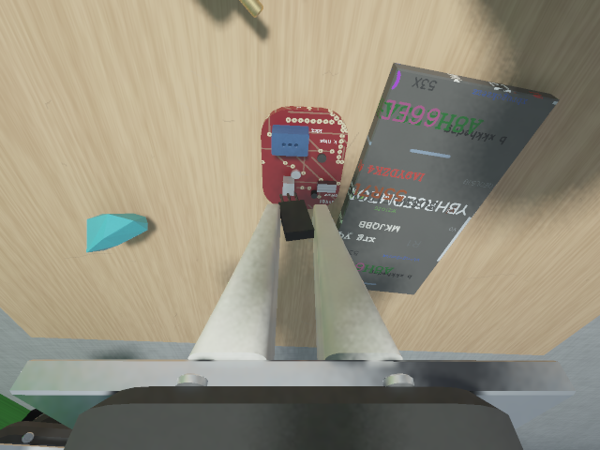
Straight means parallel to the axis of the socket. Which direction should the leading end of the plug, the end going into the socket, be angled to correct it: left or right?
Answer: right

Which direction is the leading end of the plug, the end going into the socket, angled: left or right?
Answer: left

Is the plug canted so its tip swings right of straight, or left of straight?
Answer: Left

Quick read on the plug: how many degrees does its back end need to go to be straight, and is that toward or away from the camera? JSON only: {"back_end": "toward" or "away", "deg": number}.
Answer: {"back_end": "away", "deg": 4}

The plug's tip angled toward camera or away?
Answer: away

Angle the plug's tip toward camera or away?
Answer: toward

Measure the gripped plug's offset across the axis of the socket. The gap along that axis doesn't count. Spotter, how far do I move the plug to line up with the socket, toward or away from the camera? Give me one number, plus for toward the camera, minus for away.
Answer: +3.0 mm

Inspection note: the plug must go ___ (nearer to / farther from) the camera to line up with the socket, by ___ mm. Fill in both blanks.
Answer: Nearer to, 3.0 mm

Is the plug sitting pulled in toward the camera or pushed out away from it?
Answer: Pushed out away from the camera, 3.0 mm.
